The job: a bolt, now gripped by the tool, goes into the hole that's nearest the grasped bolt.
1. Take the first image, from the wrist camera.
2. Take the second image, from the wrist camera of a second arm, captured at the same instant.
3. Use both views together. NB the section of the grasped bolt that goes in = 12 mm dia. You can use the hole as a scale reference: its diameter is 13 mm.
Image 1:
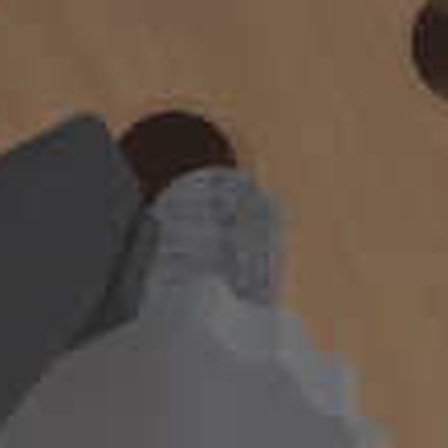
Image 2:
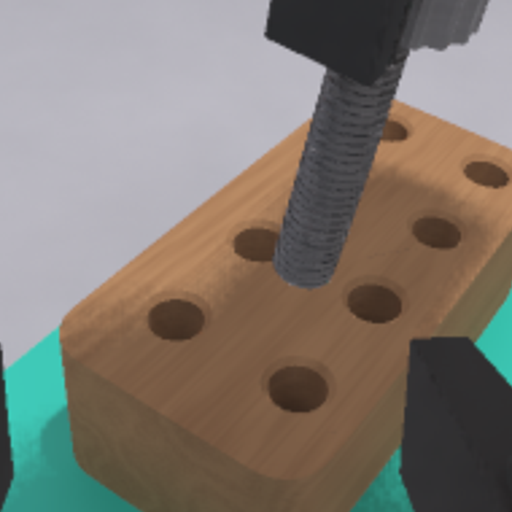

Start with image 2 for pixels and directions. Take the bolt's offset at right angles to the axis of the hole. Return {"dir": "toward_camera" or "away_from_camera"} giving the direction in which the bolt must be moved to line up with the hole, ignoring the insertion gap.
{"dir": "toward_camera"}
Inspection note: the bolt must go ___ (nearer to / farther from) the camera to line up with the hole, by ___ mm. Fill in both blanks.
Nearer to, 1.0 mm
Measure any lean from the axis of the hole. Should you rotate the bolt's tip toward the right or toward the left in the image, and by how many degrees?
Toward the right, 7°
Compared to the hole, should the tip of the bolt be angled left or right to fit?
Right.
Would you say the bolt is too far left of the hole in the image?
Yes
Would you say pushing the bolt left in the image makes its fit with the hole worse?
Yes
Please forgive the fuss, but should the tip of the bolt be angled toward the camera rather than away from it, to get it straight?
Yes
